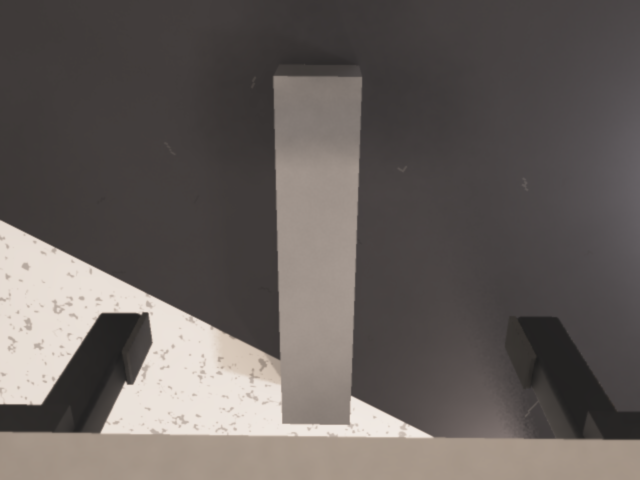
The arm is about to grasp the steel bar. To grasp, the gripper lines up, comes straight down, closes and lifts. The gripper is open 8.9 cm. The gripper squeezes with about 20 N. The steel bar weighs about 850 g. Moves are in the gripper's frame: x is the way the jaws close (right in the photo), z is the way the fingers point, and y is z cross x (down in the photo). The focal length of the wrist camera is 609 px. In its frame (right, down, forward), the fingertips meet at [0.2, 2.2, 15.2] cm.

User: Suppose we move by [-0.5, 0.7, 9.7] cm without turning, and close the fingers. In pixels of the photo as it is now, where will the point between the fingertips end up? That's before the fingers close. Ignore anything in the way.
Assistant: [317, 210]

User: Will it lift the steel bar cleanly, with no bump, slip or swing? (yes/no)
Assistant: yes

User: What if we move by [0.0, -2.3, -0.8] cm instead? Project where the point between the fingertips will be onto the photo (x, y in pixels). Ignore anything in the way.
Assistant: [328, 261]

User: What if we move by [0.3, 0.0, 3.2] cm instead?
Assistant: [337, 270]

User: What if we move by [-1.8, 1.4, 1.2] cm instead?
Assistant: [264, 347]
